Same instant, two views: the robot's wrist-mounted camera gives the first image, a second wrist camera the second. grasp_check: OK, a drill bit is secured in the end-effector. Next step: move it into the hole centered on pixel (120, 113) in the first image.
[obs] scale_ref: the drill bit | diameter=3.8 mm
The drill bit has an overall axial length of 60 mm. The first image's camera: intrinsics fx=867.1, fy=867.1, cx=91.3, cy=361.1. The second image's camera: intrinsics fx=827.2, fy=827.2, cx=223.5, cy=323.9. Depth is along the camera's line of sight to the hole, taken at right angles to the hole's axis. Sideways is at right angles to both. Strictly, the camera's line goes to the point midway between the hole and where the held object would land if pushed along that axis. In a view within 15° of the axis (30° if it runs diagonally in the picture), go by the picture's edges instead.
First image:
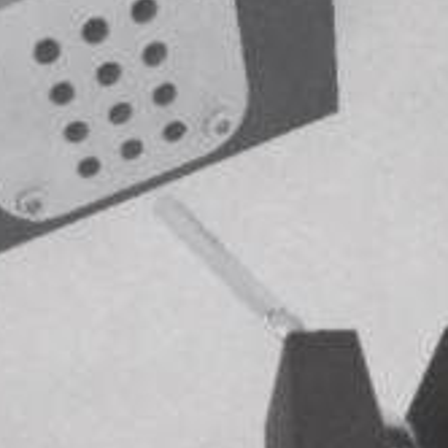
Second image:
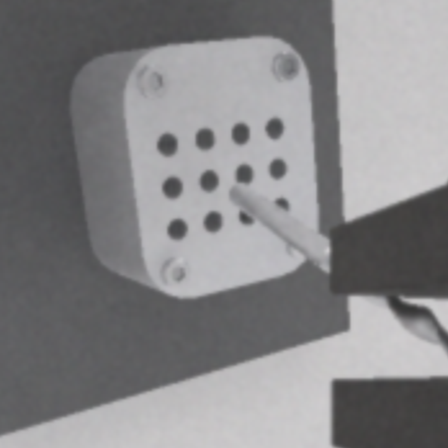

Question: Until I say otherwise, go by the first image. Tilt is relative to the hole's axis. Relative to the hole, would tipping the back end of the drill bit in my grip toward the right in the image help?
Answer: No
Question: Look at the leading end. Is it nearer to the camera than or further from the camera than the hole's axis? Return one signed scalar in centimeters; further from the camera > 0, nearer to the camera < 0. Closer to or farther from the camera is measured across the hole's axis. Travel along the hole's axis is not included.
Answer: 0.45
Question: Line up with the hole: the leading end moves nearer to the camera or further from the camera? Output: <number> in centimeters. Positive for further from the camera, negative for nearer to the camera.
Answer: -0.45
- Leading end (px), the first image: (161,203)
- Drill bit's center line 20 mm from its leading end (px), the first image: (244,285)
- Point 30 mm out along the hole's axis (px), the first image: (186,239)
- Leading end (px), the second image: (237,192)
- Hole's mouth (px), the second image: (209,181)
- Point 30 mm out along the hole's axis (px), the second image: (308,195)
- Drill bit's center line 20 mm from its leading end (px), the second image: (305,240)
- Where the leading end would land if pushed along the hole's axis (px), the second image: (187,184)
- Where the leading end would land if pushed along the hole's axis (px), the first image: (126,136)
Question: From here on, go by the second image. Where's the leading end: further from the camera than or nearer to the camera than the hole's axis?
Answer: Nearer
